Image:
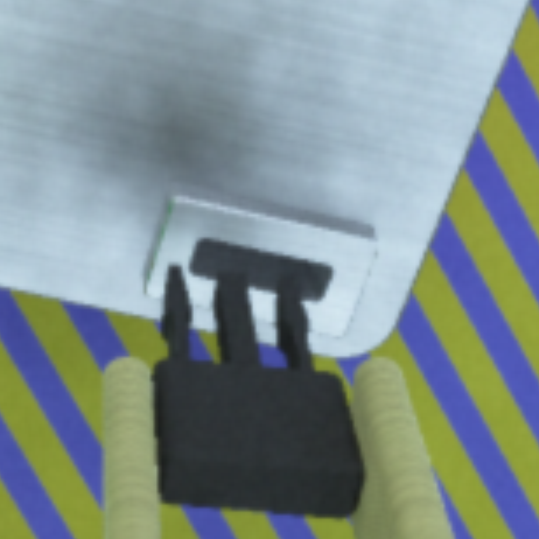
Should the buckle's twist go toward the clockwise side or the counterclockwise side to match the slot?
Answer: clockwise
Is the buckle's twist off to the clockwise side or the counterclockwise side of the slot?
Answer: counterclockwise
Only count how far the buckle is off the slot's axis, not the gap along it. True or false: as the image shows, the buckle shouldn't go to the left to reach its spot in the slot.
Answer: True
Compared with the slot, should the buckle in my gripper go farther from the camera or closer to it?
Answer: It should go farther from the camera.
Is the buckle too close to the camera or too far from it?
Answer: Too close
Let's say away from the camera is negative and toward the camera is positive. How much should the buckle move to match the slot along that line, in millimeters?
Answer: -4 mm
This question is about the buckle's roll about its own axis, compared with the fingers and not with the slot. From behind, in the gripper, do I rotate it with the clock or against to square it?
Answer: against
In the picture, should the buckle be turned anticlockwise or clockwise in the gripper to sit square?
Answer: anticlockwise
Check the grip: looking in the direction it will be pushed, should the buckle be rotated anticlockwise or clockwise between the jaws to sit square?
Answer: It should be rotated anticlockwise between the jaws.
